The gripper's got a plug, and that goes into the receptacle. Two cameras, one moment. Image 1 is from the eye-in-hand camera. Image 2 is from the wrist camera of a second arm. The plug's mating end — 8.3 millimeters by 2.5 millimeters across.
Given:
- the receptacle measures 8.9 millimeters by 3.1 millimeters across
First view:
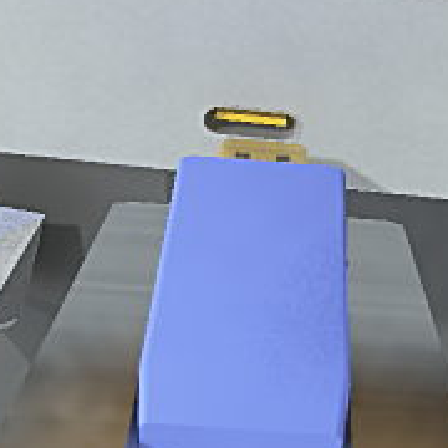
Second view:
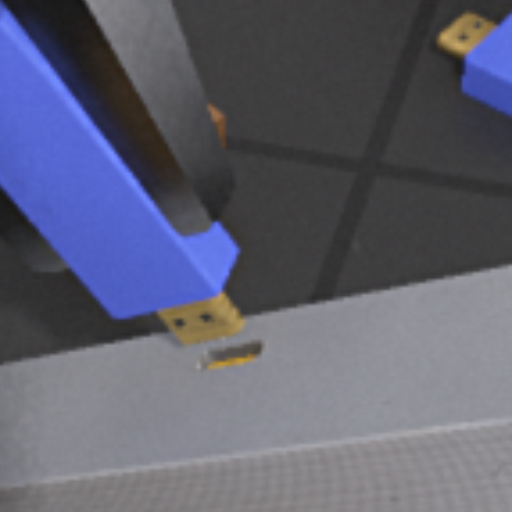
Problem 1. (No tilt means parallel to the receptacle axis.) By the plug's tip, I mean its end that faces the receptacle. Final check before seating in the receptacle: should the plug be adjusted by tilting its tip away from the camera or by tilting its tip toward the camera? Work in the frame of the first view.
It should be adjusted by tilting its tip 5.6° toward the camera.
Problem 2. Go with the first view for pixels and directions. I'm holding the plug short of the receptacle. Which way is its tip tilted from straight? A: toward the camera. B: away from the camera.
B
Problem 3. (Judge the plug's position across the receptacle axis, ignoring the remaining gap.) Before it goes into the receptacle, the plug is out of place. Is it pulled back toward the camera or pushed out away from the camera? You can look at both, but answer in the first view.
Pushed out
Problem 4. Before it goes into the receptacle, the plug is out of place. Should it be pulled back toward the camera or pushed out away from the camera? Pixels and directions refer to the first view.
Pulled back
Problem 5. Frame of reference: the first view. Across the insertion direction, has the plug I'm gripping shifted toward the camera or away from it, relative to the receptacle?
It has shifted away from the camera.
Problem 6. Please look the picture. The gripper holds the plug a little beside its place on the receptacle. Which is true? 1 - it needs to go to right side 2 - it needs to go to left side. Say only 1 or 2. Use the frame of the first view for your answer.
2
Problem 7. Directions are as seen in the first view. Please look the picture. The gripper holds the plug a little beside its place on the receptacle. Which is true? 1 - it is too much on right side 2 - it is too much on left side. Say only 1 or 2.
1
